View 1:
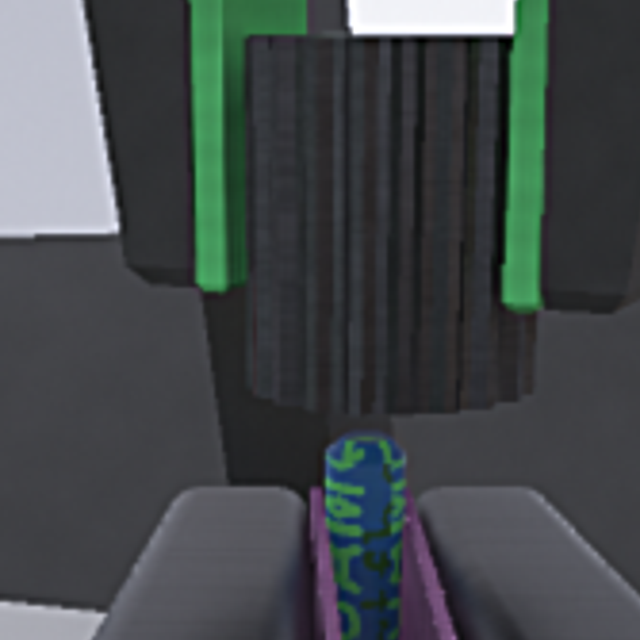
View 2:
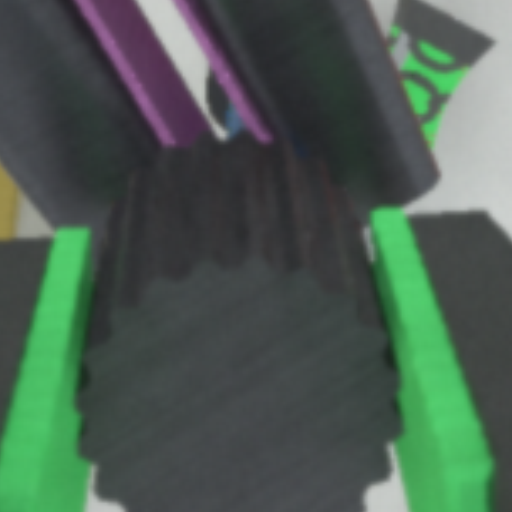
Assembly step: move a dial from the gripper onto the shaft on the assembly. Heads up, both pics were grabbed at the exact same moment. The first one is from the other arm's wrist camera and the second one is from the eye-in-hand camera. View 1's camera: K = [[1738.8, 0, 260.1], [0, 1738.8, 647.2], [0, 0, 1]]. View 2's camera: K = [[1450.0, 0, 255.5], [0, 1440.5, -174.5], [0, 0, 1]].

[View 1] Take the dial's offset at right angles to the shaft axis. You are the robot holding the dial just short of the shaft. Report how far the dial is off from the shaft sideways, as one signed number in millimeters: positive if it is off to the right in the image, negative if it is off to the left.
+1.5 mm
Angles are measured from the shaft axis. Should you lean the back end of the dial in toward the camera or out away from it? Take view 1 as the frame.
toward
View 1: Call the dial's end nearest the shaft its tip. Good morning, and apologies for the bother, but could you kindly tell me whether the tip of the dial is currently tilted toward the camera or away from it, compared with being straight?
Toward
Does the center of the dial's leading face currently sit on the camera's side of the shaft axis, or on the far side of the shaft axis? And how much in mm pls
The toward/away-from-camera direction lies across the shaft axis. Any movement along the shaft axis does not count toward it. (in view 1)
camera's side, 0.5 mm
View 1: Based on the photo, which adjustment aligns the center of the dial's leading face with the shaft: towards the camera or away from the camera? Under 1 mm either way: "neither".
neither
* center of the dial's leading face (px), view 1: (391,385)
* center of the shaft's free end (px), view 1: (366,436)
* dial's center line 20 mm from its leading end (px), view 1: (396,40)
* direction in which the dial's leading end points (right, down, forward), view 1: [0.01, 0.94, 0.34]
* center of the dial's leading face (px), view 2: (232,254)
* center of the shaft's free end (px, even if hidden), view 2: (255,233)
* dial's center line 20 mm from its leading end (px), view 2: (239,412)
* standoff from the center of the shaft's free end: 3.4 mm
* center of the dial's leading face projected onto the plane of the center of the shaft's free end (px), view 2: (233,236)
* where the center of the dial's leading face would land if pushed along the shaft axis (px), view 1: (389,439)
